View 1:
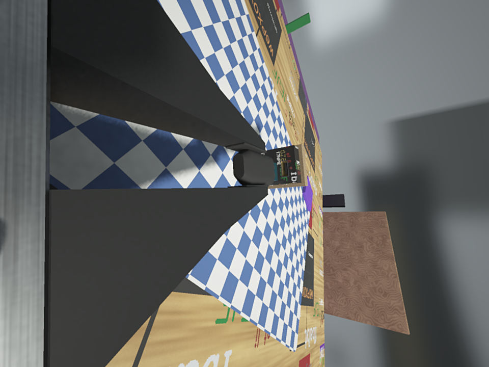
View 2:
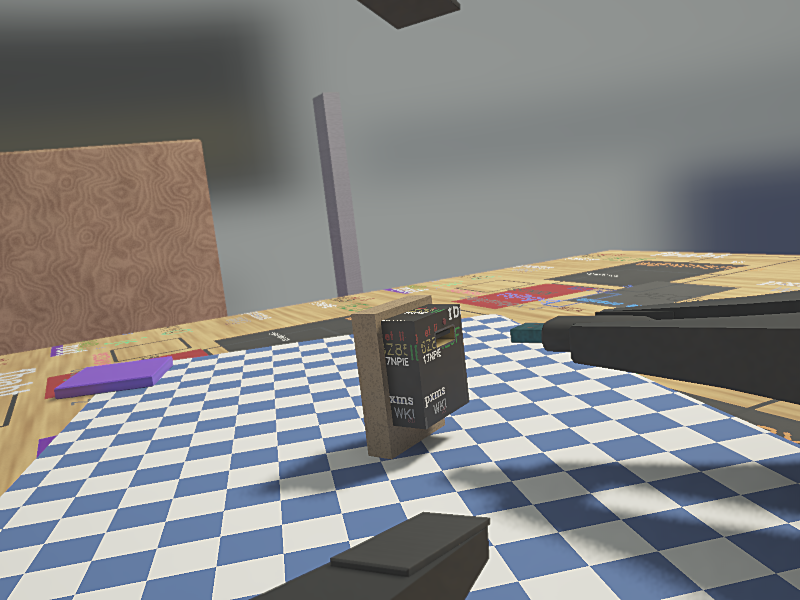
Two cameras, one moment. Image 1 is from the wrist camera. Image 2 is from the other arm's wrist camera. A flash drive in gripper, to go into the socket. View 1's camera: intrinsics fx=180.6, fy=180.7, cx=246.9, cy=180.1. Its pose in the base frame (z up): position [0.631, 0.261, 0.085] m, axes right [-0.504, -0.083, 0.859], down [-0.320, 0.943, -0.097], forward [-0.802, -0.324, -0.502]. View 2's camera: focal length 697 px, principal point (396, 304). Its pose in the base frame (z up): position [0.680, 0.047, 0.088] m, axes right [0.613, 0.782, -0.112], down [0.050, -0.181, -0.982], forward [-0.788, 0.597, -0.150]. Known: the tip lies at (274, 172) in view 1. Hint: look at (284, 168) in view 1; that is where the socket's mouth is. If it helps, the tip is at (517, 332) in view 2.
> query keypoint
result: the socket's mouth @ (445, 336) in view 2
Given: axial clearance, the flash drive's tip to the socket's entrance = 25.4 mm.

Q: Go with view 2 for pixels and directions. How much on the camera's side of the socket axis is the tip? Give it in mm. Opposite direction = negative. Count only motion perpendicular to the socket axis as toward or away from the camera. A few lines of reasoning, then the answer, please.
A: View 2: tip at (517, 332), socket at (445, 336)
View 1: tip at (274, 172), socket at (284, 168)
Let g be the gap along the axis, d the offset away from view 2's camera, and s the offset downward in view 2
s ≈ -1.9 mm
In view 2 it looks 23.9 mm out along the axis: 0.86 g + 0.51 d = 23.9
In view 1 it looks 3.9 mm across the axis (down is positive): 0.99 d + 0.12 s = 3.9
Solving: g = 25.3 mm, d = 4.2 mm
Final answer: -4.2
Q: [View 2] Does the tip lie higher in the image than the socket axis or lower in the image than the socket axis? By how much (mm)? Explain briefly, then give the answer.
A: Tip at (517, 332), socket at (445, 336)
Gap along the axis ≈ 25.4 mm
Pushed straight in, it lands at (451, 331)
Its miss has a component of 5.4 px toward the top of the picture
Scale that way ≈ 2.87 px/mm
Offset = 5.4 / 2.87 = 1.9 mm
Final answer: Higher, 1.9 mm
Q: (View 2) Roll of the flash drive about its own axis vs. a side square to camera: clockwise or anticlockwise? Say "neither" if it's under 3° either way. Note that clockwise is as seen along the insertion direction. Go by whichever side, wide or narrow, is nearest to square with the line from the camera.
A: Anticlockwise
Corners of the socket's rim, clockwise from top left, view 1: (281, 161), (286, 160), (288, 176), (282, 176)
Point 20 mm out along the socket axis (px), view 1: (275, 166)
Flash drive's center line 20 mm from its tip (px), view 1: (261, 170)
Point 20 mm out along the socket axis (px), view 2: (497, 337)
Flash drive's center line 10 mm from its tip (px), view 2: (546, 333)
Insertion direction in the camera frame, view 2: [-0.82, 0.01, 0.57]
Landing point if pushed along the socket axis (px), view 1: (286, 174)
